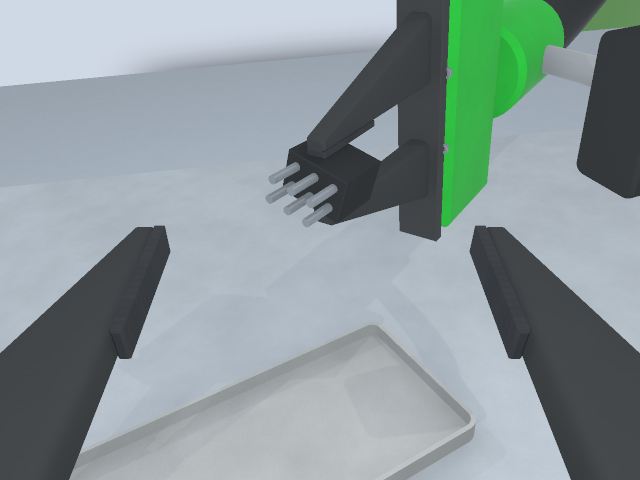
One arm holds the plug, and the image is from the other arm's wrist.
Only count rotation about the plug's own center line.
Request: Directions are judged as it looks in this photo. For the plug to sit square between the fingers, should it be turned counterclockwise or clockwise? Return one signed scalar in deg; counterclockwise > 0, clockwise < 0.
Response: 17
